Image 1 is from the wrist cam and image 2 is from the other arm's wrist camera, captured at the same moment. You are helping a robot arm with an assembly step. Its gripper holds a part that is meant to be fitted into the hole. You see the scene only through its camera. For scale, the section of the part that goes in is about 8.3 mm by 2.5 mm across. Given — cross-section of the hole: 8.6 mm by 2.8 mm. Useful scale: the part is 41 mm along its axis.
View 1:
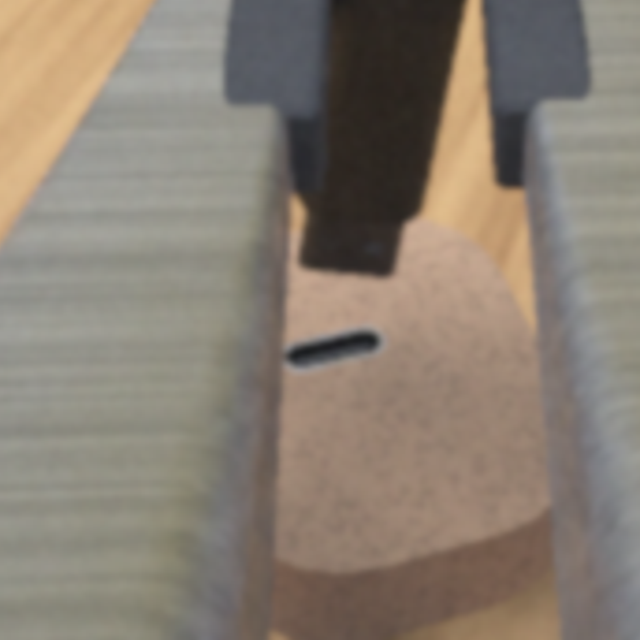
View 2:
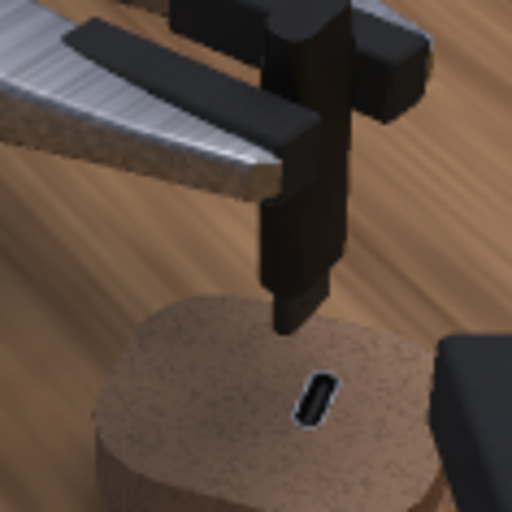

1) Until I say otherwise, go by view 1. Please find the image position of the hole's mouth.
x=334, y=348
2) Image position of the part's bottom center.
x=346, y=266
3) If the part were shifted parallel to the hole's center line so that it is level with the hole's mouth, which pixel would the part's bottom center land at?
x=340, y=369
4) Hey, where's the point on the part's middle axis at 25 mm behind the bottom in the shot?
x=394, y=16
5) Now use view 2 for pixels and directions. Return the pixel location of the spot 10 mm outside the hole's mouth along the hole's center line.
x=321, y=330
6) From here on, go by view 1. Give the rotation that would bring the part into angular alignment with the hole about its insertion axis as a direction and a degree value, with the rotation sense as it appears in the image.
anticlockwise 18.2 deg
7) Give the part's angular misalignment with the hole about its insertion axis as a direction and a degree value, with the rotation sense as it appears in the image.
clockwise 18.2 deg
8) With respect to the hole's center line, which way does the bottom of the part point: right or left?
left
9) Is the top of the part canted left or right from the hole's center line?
right
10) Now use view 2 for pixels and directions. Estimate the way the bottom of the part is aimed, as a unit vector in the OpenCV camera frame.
[0.06, 0.70, 0.71]
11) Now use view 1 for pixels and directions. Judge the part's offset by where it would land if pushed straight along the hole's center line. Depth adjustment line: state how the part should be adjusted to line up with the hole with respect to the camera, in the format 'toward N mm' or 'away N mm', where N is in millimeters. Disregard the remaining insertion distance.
away 2.3 mm
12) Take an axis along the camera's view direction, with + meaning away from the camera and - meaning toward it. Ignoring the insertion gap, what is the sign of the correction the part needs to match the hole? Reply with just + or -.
+
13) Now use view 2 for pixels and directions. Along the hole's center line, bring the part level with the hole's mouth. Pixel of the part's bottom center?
x=295, y=393
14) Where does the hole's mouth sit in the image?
x=316, y=399
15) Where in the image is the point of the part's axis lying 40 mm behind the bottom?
x=308, y=19
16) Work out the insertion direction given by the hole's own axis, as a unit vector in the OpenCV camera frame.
[0.01, 0.78, 0.63]
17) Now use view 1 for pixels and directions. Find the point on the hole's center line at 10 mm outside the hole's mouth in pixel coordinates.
x=338, y=262
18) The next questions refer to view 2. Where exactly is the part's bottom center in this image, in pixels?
x=300, y=311
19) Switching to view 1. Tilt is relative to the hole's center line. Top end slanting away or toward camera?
away
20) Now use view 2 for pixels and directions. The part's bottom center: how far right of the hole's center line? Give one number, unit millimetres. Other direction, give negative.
-2.3
